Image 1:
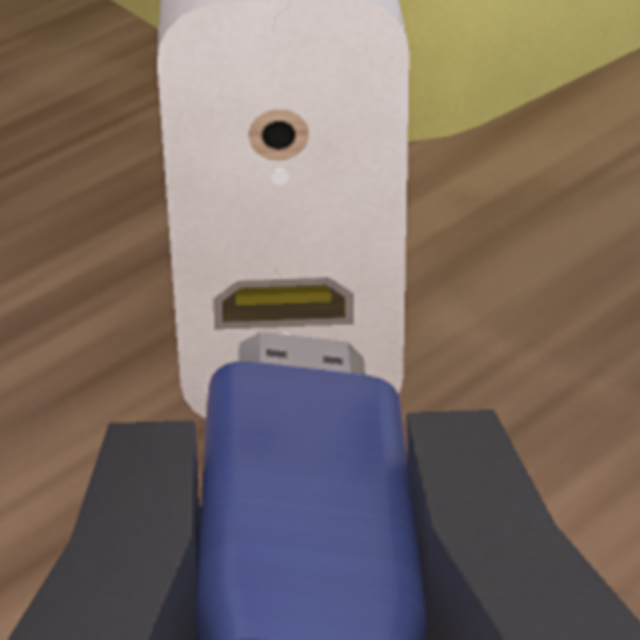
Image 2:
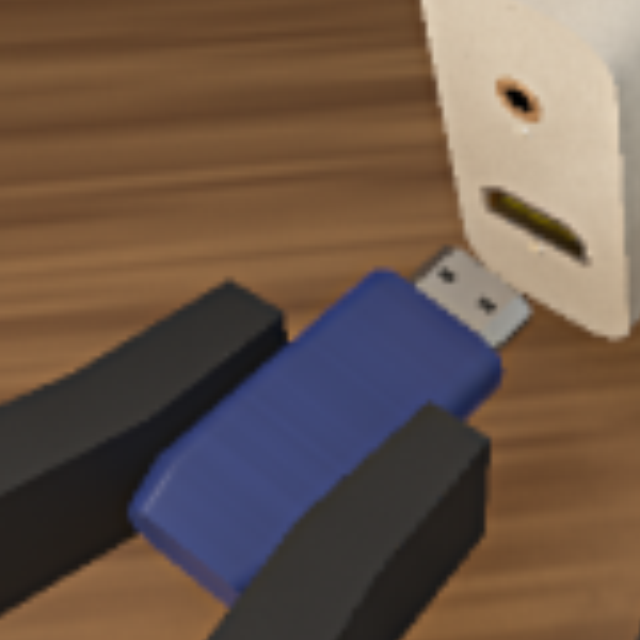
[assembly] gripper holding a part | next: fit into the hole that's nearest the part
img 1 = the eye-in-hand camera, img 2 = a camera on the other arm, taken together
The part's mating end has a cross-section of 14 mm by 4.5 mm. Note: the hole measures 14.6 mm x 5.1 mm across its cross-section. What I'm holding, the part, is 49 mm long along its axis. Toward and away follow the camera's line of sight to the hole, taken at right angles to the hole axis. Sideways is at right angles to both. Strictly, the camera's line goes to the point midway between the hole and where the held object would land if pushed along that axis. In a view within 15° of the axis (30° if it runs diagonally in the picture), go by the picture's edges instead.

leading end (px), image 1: (301, 352)
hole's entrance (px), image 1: (283, 303)
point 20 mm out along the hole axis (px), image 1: (291, 418)
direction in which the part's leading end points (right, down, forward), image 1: [0.05, -0.42, 0.91]
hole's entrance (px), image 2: (534, 221)
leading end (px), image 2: (488, 279)
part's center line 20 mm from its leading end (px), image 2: (375, 384)
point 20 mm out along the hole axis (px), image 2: (434, 331)
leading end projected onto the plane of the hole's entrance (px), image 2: (543, 219)
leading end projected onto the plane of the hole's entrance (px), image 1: (296, 291)
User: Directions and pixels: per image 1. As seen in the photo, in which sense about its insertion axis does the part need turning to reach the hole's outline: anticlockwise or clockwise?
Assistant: anticlockwise
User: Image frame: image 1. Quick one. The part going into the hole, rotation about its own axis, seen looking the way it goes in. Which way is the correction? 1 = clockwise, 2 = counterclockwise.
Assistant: 2
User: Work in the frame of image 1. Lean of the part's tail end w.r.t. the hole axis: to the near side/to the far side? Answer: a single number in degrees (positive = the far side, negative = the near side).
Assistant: -6
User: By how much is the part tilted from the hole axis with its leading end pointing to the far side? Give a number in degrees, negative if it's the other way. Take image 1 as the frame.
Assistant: 6
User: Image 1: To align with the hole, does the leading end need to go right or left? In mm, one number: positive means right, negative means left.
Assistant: -2
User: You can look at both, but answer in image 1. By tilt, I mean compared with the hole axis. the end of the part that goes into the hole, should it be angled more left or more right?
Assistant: left
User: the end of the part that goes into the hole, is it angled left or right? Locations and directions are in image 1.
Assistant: right
